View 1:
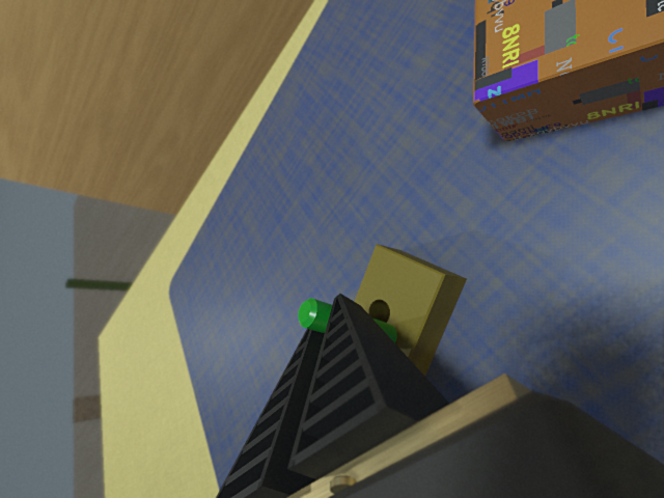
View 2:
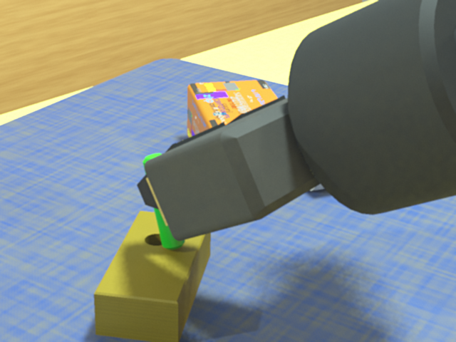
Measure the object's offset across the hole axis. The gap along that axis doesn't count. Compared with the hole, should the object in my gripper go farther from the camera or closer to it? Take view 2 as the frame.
It should go farther from the camera.

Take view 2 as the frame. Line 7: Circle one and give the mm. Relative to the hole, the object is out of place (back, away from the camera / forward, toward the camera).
Forward, toward the camera, 8 mm

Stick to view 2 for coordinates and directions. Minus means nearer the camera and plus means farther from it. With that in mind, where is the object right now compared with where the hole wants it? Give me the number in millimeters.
-8 mm

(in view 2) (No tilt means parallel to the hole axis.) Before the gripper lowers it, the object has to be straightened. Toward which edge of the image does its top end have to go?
Right

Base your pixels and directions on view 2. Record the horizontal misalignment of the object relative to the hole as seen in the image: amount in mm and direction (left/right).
8 mm right

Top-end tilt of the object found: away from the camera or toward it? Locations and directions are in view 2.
The top end is tilted 11° away from the camera.
